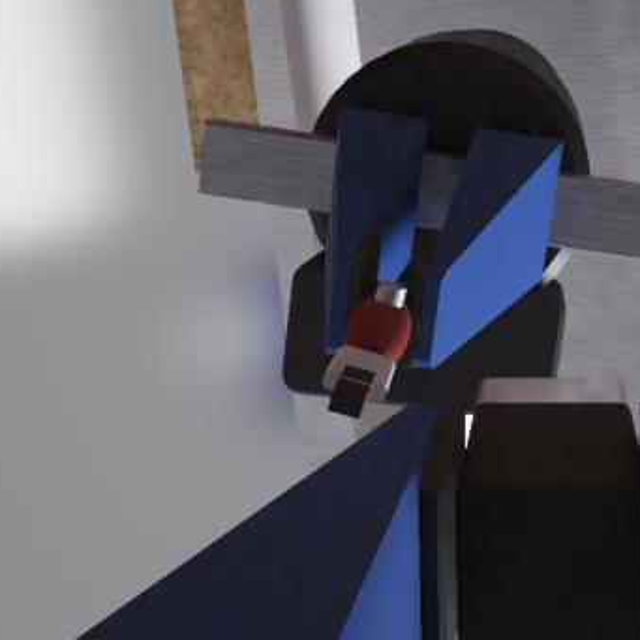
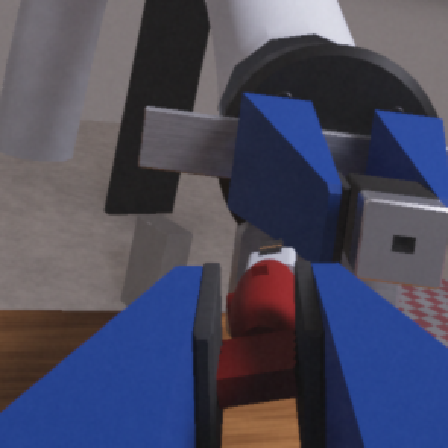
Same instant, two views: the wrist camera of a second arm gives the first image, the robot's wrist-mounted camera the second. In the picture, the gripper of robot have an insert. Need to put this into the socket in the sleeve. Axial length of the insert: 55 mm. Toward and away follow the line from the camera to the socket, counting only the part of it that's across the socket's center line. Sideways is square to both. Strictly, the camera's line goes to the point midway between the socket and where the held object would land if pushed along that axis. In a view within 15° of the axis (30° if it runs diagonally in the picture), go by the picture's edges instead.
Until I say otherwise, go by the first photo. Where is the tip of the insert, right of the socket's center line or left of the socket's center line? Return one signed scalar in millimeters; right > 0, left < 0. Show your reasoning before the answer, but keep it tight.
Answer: Leading end at [346, 404], socket at [552, 441]
Gap along the axis ≈ 4.1 mm
Pushed straight in, it lands at [337, 419]
Its miss has a component of 212.7 px left
Scale that way ≈ 9.69 px/mm
Offset = 212.7 / 9.69 = 22.0 mm
So: -22.0
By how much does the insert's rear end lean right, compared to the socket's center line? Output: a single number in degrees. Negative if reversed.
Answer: -3
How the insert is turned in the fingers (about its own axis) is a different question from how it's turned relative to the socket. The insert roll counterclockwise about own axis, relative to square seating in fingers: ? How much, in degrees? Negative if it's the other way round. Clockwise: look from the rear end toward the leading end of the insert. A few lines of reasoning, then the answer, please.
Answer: Across its leading end, its midline runs from [330, 400] to [362, 408]
Square in the fingers, that would run from [329, 402] to [363, 406]
So it's rolled about 8° counterclockwise
So: 8
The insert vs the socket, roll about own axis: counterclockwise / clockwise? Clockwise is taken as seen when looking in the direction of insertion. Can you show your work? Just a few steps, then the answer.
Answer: Across its leading end, its midline runs from [330, 400] to [362, 408]
Matched to the socket, that would run from [329, 404] to [363, 404]
So it's rolled about 17° counterclockwise
So: counterclockwise
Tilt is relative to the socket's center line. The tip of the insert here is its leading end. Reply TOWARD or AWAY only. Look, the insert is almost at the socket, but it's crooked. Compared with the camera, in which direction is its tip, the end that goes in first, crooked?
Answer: TOWARD
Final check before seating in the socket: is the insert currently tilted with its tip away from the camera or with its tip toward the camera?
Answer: It is tilted with its tip 4° toward the camera.
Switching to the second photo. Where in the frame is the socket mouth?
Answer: [403, 244]
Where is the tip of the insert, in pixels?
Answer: [272, 248]
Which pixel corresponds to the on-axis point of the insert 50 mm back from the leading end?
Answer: [259, 365]
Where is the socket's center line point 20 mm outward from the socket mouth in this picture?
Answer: [433, 283]
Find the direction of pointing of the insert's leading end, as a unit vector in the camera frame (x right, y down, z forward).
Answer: [0.05, 0.01, 1.00]
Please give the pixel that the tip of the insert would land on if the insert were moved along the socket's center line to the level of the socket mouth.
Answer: [271, 241]
